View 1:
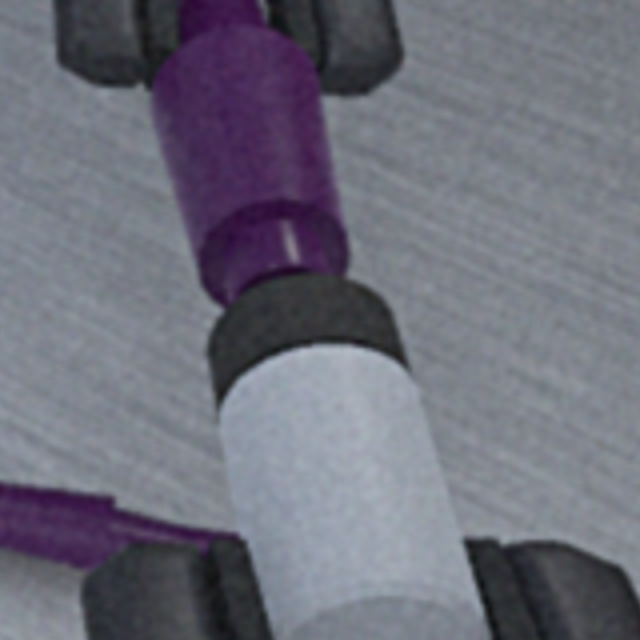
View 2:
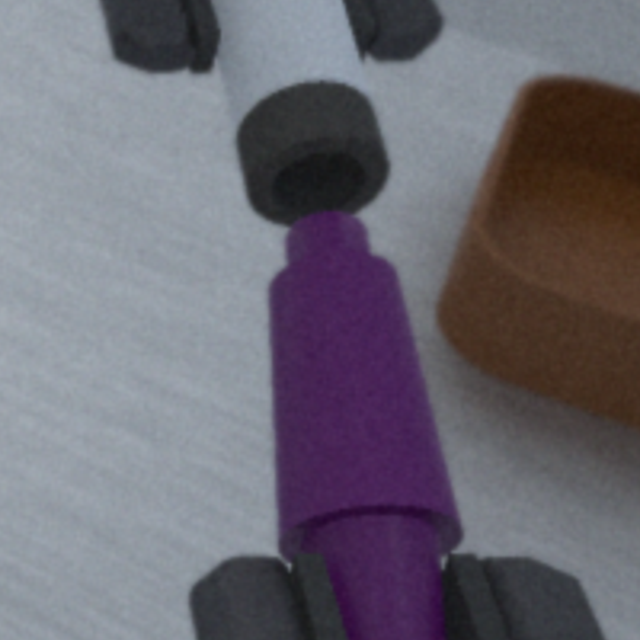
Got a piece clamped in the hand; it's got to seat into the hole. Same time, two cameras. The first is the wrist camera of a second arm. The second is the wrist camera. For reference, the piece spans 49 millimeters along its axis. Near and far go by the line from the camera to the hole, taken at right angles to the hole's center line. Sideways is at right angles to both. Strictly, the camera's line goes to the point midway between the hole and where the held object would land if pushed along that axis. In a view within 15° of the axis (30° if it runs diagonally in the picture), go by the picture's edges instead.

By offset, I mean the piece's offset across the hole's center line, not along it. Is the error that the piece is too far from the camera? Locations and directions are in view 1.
Yes
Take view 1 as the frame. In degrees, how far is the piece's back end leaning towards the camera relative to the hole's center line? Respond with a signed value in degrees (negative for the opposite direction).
-7
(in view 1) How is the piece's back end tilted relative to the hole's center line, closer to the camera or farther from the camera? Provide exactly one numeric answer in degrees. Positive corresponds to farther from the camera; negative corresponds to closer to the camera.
+7
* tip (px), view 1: [284, 305]
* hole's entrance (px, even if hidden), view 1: [299, 338]
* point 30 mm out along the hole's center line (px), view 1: [232, 57]
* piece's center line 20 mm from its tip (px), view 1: [244, 144]
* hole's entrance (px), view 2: [318, 184]
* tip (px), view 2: [325, 234]
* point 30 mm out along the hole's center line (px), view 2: [398, 503]
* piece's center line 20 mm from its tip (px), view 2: [357, 460]
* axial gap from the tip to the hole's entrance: 4.3 mm
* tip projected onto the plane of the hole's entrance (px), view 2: [315, 194]
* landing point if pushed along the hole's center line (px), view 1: [295, 352]
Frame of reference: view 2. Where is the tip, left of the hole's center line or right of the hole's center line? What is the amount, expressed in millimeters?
0.4 mm left
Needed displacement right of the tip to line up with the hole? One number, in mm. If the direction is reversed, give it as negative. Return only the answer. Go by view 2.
+0.4
